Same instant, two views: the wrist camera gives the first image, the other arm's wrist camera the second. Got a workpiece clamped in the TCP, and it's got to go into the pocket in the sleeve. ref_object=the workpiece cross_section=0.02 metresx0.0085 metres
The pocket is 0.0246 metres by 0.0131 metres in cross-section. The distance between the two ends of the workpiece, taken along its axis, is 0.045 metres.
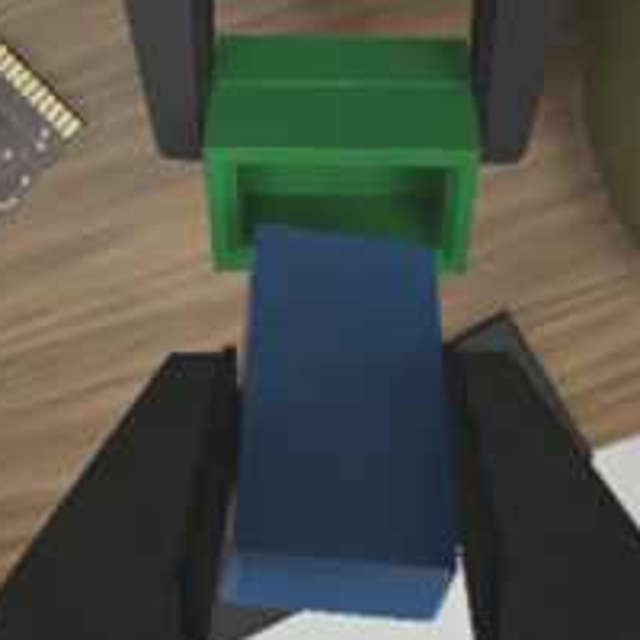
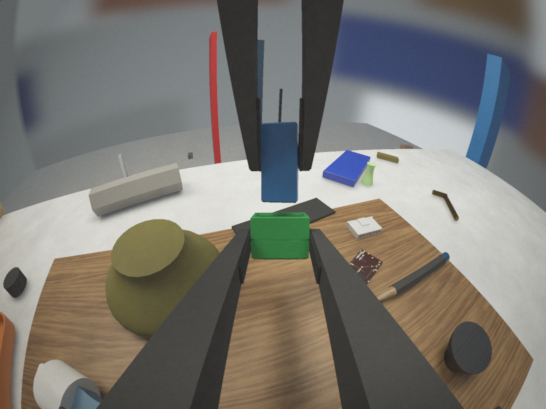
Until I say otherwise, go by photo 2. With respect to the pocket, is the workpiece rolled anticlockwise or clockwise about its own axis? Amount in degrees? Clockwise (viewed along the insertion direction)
clockwise, 10 degrees
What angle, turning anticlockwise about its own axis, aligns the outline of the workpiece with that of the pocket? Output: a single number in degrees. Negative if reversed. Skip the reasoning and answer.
10
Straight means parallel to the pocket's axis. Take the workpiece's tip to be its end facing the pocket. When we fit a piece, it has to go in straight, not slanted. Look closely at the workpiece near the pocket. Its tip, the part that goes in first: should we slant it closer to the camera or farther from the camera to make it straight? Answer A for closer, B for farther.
A
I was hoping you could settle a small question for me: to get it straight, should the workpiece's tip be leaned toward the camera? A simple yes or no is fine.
Yes
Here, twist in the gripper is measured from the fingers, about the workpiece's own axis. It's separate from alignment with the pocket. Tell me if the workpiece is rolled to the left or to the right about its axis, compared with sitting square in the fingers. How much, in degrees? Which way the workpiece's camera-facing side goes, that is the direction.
left, 10 degrees
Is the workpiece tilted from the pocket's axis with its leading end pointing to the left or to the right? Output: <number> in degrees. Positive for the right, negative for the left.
0
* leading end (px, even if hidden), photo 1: [340, 257]
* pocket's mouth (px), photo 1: [341, 216]
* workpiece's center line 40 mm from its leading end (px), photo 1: [339, 550]
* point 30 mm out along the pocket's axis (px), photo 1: [340, 417]
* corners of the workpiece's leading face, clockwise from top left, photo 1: [265, 224], [424, 246], [412, 289], [257, 268]
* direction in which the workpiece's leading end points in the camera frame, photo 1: [0.01, -0.65, 0.76]
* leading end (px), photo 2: [280, 202]
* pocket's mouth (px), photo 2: [280, 214]
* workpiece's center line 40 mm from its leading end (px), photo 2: [280, 131]
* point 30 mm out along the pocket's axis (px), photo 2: [280, 162]
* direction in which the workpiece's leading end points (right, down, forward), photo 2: [0.00, 0.99, 0.15]
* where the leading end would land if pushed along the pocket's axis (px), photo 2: [280, 214]
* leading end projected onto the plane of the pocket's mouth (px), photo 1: [340, 213]
